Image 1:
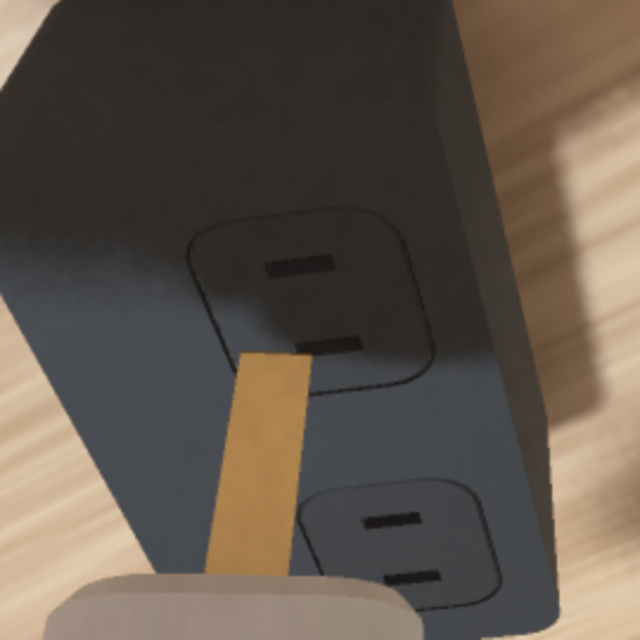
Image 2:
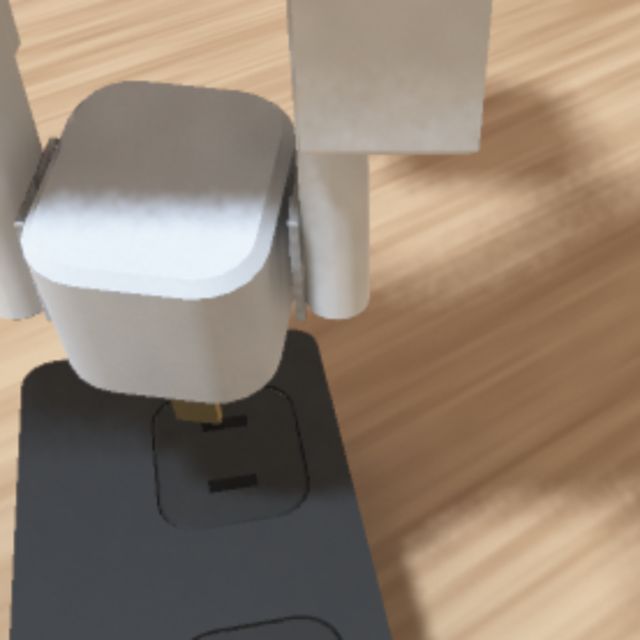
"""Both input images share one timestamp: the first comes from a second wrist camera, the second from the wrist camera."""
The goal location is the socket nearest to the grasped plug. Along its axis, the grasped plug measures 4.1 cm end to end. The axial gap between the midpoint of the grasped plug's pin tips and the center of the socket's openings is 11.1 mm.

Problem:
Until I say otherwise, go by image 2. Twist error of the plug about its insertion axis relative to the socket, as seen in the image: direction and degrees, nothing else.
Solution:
clockwise 19°
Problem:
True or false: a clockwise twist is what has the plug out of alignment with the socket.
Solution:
True
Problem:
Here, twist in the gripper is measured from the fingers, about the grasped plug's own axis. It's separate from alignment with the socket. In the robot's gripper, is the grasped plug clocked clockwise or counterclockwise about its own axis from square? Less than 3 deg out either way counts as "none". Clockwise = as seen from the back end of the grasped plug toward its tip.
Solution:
Clockwise
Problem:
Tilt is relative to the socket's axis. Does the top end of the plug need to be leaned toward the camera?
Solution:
No
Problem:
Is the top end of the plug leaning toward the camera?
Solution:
Yes
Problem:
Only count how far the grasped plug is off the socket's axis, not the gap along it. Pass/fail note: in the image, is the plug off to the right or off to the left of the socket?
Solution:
Off to the left
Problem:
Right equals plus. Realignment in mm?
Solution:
1.0 mm
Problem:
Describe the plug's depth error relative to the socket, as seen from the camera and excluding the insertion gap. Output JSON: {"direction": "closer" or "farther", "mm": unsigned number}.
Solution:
{"direction": "farther", "mm": 4.3}
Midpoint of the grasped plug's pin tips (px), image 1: (274, 385)
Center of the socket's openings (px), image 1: (314, 307)
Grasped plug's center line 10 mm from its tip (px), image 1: (257, 511)
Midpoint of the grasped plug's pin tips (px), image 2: (208, 383)
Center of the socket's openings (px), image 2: (228, 452)
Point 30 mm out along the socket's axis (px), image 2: (201, 299)
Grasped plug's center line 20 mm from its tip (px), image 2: (189, 294)
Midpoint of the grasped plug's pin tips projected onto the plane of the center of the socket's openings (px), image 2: (218, 433)
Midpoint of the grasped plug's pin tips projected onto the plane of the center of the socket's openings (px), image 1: (294, 281)
